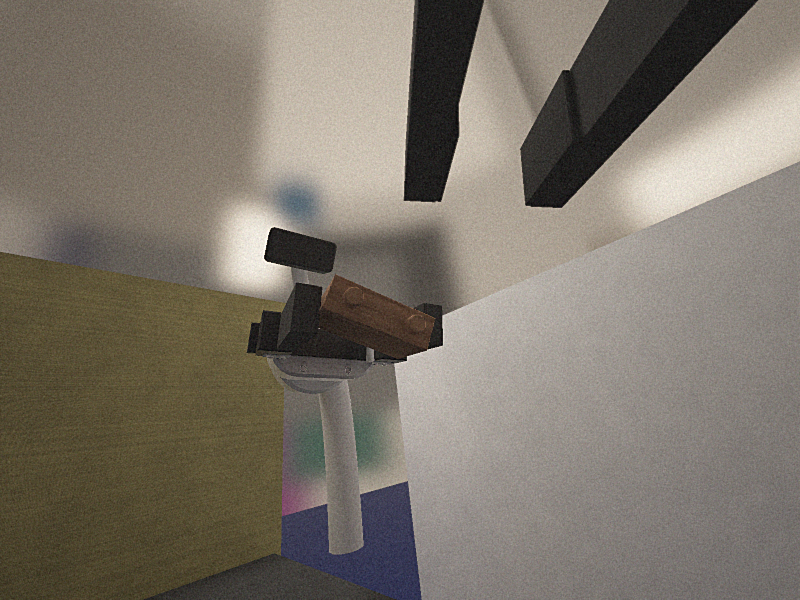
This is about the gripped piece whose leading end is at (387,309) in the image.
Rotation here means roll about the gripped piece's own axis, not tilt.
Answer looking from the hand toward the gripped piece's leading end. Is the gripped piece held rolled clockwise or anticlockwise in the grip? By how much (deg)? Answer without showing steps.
Anticlockwise, 16.3°
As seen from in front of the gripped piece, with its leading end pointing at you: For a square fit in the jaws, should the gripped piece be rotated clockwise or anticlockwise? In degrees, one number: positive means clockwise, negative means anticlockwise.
-16.3
